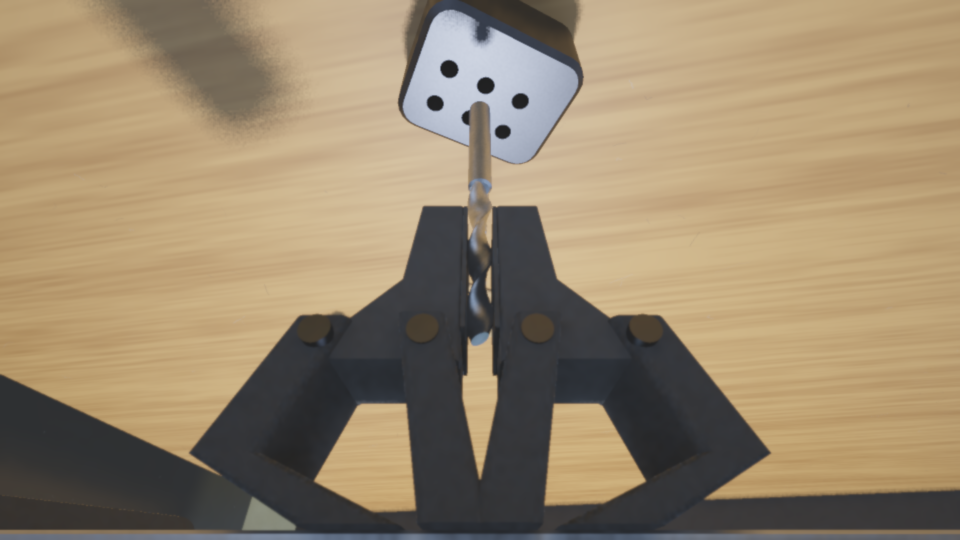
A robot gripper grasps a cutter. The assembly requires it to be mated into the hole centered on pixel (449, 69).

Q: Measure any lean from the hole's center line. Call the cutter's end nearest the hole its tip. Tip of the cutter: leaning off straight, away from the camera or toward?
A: Toward

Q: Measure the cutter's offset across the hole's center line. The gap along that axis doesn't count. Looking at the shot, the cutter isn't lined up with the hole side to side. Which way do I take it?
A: Left

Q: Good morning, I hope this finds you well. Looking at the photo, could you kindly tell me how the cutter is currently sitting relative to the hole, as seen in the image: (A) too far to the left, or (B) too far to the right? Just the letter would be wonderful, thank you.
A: B

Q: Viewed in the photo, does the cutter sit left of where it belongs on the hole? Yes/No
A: No

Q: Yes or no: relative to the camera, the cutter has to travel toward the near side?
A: No
